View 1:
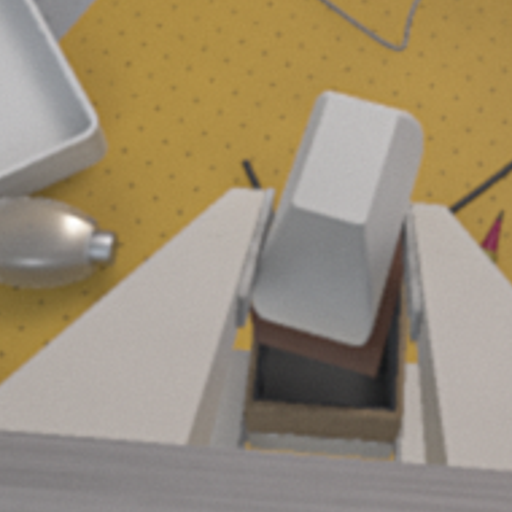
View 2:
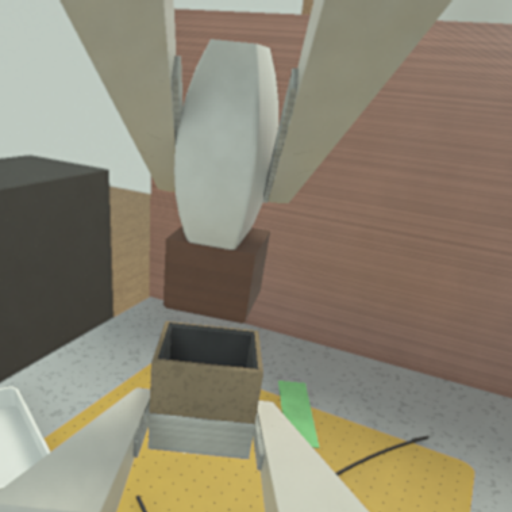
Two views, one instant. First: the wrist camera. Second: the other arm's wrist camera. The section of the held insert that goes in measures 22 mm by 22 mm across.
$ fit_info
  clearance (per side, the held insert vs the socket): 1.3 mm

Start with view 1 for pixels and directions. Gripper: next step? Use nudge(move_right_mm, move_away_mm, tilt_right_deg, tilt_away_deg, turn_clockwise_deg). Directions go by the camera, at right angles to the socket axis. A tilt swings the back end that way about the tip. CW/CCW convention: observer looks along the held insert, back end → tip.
nudge(0.2, -2.0, 0, 5, -12)

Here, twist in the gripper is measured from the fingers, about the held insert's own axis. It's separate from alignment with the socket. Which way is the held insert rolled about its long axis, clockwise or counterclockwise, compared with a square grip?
Clockwise
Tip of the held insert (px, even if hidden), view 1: [331, 303]
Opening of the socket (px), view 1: [329, 338]
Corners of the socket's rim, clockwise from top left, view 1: [271, 274], [397, 284], [391, 406], [257, 395]
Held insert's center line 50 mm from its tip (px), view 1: [344, 180]
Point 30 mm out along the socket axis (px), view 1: [335, 270]
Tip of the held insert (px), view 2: [213, 301]
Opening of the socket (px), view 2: [209, 344]
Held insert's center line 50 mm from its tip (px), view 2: [237, 82]
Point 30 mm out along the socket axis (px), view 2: [221, 234]
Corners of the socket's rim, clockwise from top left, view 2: [171, 323], [251, 332], [254, 367], [161, 357]
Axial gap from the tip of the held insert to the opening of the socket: 11.9 mm
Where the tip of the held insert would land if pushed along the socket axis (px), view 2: [209, 341]
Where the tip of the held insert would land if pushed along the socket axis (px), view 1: [329, 328]
